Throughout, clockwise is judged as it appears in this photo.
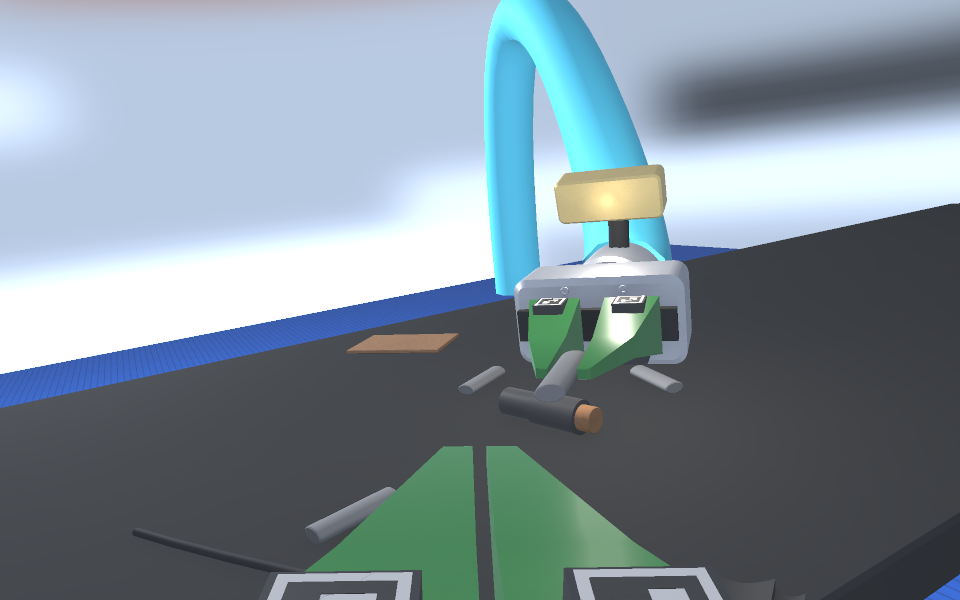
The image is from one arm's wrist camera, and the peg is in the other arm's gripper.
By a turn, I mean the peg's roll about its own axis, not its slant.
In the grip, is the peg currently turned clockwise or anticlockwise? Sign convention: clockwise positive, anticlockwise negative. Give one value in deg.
-8.6
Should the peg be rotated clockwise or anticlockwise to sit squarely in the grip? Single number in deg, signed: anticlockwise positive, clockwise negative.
-8.6
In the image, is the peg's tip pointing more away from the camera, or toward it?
toward
